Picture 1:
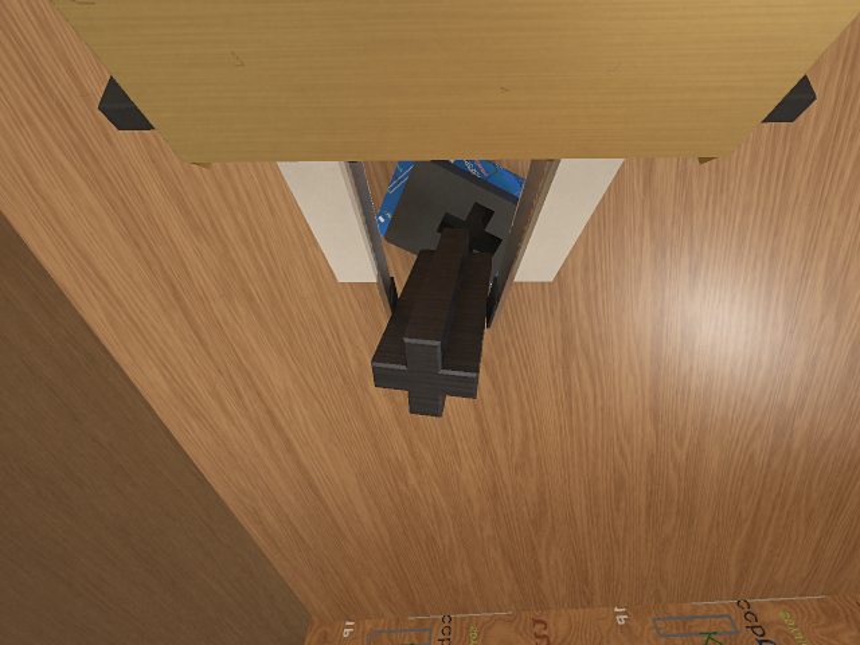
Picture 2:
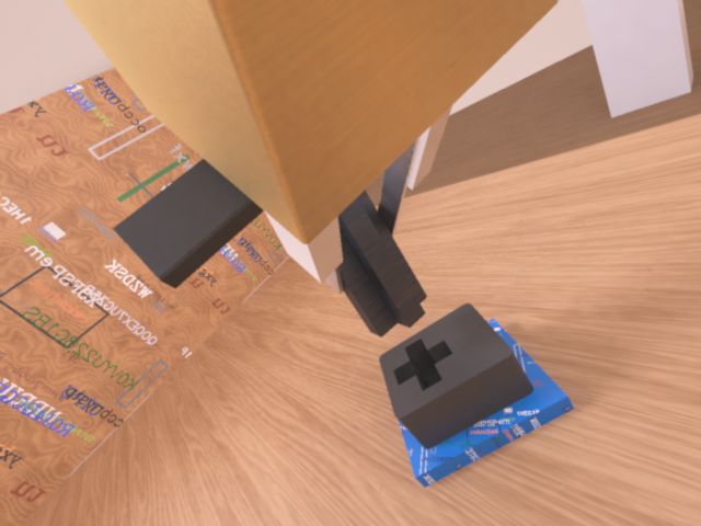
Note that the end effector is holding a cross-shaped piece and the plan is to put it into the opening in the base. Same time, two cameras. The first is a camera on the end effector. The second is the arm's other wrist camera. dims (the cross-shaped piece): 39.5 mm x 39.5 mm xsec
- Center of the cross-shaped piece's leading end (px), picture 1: (456, 261)
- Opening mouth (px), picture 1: (469, 235)
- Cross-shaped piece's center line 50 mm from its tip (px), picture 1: (442, 313)
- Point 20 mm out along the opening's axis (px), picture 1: (470, 246)
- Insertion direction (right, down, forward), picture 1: [0.06, -0.50, 0.86]
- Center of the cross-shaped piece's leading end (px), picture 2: (399, 315)
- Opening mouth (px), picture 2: (421, 362)
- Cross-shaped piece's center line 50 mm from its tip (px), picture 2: (358, 248)
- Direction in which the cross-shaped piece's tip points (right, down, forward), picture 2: [0.52, 0.82, 0.23]
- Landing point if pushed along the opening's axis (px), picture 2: (425, 350)
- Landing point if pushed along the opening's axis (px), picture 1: (456, 241)

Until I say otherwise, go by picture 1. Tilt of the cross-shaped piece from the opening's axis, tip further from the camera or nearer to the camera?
Nearer

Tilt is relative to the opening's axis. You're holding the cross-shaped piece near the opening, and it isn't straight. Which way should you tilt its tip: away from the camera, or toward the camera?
away

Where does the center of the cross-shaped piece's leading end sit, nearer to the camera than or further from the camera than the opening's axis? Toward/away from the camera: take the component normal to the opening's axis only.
Further

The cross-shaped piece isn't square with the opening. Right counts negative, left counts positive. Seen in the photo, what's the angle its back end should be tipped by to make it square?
-8°

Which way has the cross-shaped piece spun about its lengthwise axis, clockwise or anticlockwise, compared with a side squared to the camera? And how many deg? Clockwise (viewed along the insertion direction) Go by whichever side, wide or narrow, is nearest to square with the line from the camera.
Anticlockwise, 13 degrees

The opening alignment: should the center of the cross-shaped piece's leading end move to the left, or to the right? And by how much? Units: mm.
Right, 8 mm

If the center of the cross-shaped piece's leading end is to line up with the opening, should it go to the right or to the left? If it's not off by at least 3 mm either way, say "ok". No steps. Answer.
Right

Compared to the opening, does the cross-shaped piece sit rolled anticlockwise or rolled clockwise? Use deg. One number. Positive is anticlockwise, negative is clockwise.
26

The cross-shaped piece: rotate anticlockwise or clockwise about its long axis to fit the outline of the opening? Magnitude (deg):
Clockwise, 26 degrees

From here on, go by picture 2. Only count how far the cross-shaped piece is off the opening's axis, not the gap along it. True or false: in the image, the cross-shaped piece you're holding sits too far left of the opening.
False
